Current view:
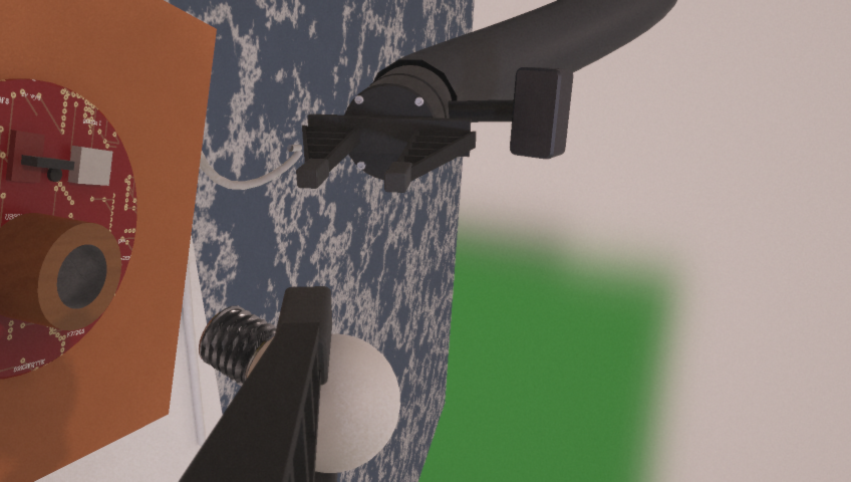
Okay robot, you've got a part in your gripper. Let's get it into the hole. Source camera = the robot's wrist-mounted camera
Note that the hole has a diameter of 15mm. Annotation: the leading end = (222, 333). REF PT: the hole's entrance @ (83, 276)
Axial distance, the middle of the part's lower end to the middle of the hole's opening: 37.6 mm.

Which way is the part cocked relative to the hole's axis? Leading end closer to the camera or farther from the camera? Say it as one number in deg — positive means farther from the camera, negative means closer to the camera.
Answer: 8
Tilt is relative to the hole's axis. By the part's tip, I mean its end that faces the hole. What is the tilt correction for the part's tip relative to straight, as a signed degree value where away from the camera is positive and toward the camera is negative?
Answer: -8°
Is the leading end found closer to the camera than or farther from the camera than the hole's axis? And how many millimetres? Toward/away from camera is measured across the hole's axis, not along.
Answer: closer, 0.6 mm
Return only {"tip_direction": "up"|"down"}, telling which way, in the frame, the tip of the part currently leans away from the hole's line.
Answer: {"tip_direction": "up"}
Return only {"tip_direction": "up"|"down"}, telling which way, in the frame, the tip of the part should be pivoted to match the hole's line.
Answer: {"tip_direction": "down"}
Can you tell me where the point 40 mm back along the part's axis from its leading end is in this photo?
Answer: (374, 426)
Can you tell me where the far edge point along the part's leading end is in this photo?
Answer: (239, 337)
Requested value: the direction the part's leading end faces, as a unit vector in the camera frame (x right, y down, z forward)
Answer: [-0.84, -0.39, 0.37]
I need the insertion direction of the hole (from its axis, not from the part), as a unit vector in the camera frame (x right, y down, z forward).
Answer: [-0.96, -0.16, 0.21]
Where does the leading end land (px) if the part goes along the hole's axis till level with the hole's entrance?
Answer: (73, 301)
